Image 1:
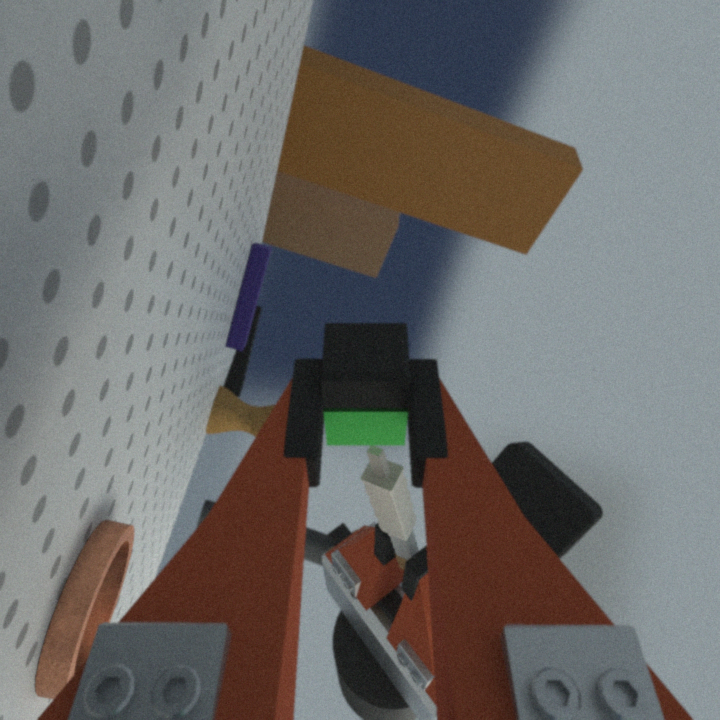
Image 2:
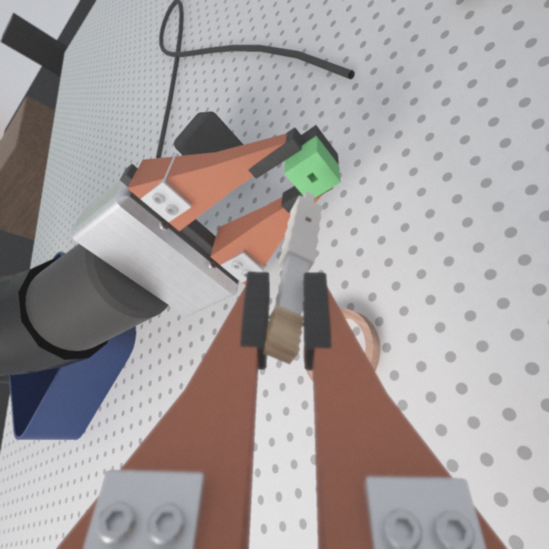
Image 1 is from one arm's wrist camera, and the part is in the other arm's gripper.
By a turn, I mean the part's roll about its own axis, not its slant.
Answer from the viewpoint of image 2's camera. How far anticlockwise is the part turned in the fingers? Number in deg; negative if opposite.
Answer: -25

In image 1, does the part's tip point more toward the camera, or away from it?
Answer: Toward

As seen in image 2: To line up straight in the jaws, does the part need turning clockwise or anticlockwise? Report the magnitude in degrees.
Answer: Anticlockwise, 25 degrees
